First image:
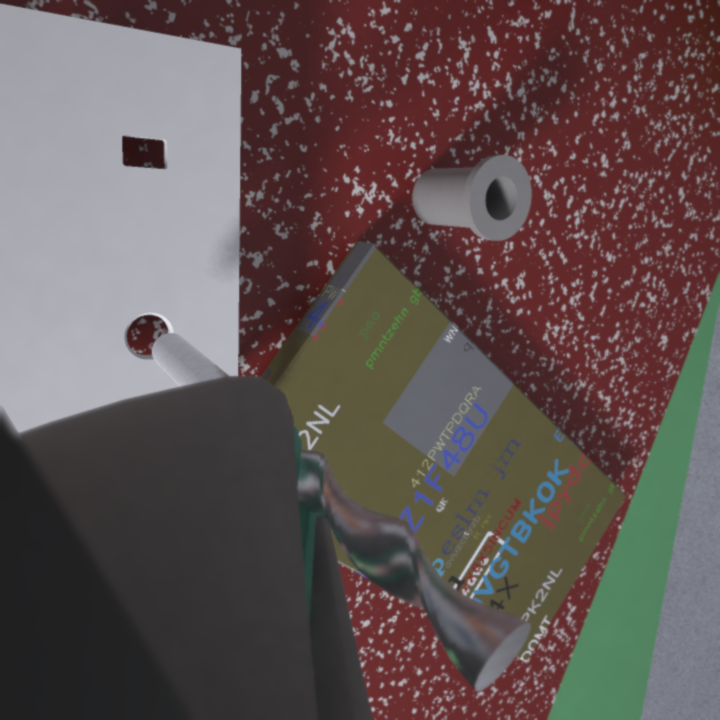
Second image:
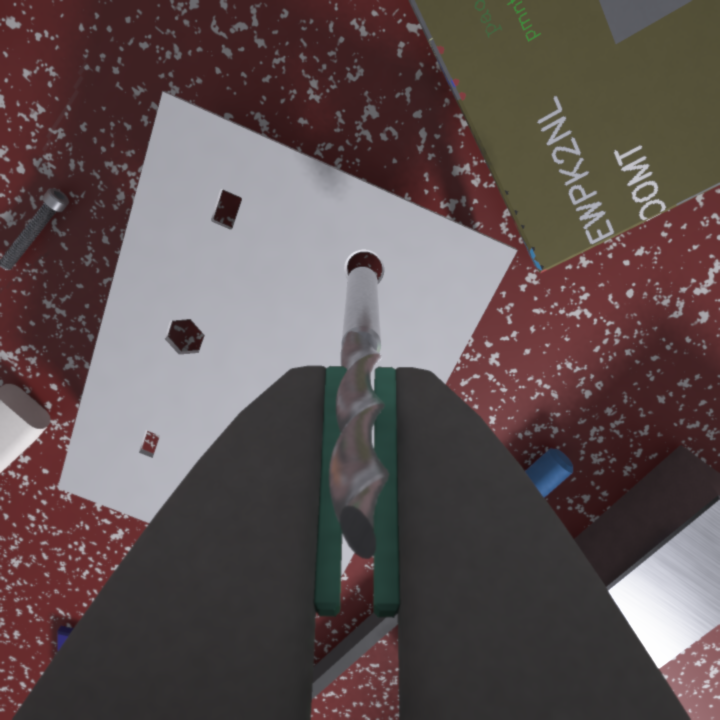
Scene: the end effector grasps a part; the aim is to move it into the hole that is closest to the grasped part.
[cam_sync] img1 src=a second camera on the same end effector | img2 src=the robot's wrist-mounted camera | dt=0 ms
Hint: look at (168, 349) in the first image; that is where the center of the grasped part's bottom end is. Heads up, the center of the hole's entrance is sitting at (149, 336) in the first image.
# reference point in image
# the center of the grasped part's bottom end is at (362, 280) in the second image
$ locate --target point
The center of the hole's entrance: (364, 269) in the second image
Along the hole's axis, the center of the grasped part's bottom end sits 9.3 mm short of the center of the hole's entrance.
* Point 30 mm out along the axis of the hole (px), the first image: (209, 385)
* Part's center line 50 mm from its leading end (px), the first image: (341, 508)
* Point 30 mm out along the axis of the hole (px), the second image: (349, 323)
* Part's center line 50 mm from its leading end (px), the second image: (360, 413)
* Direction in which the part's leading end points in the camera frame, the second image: [0.01, -0.39, 0.92]
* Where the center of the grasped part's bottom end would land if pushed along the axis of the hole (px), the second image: (366, 267)
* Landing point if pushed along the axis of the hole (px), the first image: (153, 336)

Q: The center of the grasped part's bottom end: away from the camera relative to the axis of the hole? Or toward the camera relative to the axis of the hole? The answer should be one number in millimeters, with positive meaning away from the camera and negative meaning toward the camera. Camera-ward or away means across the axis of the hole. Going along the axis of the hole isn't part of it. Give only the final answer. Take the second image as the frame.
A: -0.6

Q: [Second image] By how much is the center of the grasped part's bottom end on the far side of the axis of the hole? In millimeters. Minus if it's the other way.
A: -0.6

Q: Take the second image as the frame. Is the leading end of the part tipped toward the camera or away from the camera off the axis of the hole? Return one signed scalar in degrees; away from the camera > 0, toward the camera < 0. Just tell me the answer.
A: 1.2

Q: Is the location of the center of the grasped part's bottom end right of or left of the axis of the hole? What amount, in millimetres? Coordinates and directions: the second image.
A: Right, 0.2 mm
